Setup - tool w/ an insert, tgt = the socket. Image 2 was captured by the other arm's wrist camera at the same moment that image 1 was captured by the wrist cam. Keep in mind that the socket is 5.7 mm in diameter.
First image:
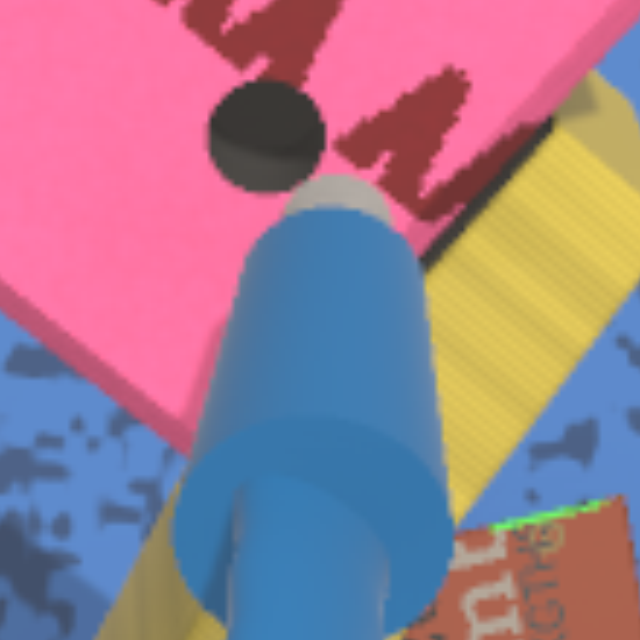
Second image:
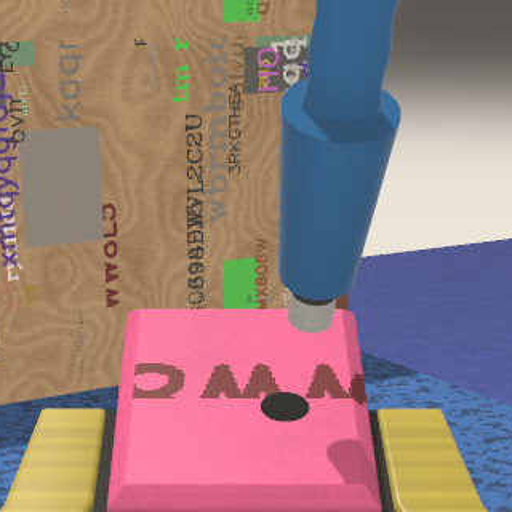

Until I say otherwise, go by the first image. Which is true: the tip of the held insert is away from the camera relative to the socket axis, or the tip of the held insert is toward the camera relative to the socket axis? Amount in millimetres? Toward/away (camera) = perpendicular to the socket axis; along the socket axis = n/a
0 mm

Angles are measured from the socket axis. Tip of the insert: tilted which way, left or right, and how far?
3° to the right

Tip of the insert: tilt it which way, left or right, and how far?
3° to the left

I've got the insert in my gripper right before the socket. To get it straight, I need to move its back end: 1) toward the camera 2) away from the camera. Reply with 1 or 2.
1

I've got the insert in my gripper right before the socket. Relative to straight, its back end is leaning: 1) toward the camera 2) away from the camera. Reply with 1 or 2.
2
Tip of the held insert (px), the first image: [337, 220]
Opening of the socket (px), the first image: [266, 137]
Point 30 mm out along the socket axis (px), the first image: [262, 385]
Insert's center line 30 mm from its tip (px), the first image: [309, 588]
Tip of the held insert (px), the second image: [310, 319]
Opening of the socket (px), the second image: [284, 406]
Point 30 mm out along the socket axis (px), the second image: [294, 164]
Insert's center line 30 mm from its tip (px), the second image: [346, 72]
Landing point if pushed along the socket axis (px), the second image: [306, 396]
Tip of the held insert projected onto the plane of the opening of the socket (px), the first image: [335, 140]
